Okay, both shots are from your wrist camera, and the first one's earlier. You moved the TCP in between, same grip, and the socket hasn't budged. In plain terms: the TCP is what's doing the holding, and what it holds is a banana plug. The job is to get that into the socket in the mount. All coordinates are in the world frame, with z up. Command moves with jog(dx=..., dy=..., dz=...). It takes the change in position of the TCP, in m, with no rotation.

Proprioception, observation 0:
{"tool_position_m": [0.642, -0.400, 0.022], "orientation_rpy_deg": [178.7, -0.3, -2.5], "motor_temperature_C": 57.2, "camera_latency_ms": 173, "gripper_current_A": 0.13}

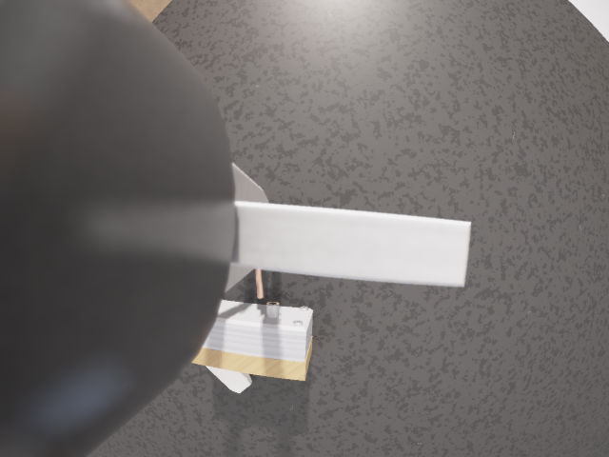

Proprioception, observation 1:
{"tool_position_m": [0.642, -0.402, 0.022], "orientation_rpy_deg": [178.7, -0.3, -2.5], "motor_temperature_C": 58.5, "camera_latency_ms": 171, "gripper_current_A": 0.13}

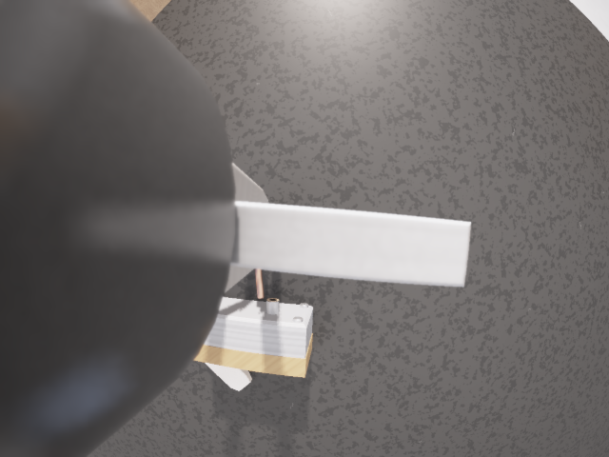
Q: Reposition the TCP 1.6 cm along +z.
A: jog(dx=0.000, dy=0.000, dz=0.016)

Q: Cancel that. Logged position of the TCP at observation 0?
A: [0.642, -0.400, 0.022]

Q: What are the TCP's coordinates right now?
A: [0.642, -0.402, 0.022]
